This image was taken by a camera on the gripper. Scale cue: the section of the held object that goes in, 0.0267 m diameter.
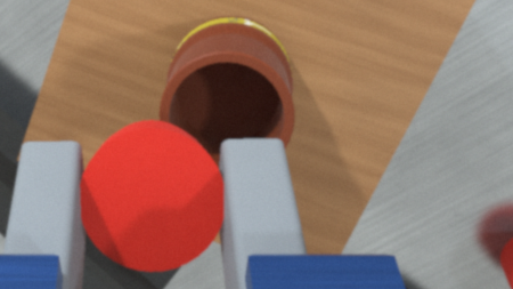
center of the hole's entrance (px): [225, 117]
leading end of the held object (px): [151, 172]
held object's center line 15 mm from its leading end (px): [151, 189]
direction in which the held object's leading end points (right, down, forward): [0.07, -0.14, 0.99]
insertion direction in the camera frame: [0.20, -0.27, 0.94]
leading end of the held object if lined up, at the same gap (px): [223, 142]
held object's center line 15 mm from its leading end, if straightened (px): [141, 198]
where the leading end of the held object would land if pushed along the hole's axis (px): [160, 144]
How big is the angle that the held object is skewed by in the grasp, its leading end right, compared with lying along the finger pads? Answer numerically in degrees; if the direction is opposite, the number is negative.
0
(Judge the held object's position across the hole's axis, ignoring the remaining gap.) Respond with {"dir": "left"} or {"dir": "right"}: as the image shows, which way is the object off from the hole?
{"dir": "left"}
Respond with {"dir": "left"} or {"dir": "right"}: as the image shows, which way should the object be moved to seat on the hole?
{"dir": "right"}
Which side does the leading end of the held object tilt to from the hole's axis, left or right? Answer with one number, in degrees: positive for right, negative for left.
-6
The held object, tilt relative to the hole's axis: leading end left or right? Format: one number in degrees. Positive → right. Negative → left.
-6
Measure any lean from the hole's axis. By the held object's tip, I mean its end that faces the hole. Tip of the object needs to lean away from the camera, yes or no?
No
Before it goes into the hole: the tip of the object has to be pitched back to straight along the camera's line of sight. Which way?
Toward the lens
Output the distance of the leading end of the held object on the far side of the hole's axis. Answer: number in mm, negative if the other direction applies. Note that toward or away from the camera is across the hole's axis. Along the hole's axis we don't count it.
10.8
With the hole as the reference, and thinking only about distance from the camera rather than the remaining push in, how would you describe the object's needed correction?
Closer to the camera
